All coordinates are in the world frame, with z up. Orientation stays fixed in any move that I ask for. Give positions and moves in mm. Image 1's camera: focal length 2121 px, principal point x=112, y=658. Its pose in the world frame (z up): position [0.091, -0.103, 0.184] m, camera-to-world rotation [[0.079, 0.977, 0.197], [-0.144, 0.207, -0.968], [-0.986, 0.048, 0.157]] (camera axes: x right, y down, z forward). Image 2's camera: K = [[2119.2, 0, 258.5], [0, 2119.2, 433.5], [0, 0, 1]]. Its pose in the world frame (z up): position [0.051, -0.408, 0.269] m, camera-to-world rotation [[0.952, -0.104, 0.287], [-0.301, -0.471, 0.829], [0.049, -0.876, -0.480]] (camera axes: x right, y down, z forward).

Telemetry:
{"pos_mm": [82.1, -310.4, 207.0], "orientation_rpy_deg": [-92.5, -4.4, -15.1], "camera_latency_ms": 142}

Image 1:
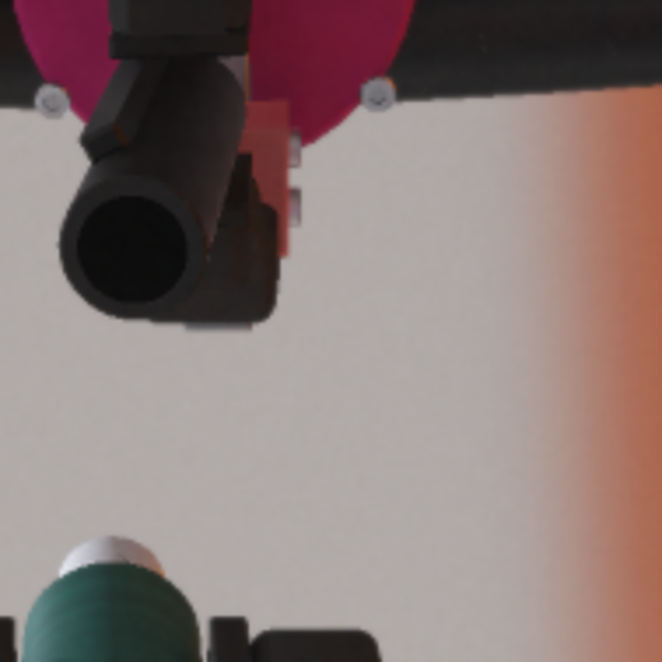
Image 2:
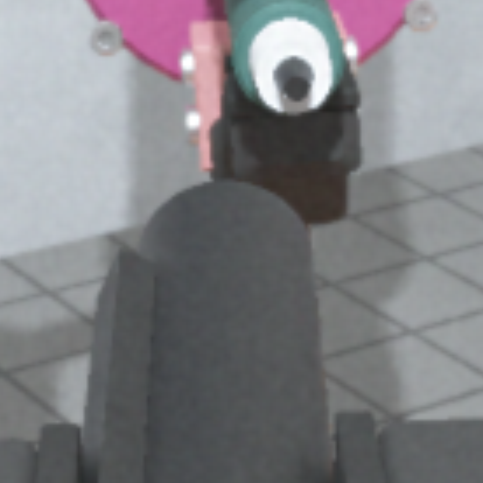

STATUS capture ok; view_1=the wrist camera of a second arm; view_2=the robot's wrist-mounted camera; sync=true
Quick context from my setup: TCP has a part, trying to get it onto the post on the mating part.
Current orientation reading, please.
[-92.5, -4.4, -15.1]
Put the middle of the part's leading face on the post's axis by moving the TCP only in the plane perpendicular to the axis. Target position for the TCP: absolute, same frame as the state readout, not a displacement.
[89.2, -312.1, 209.5]
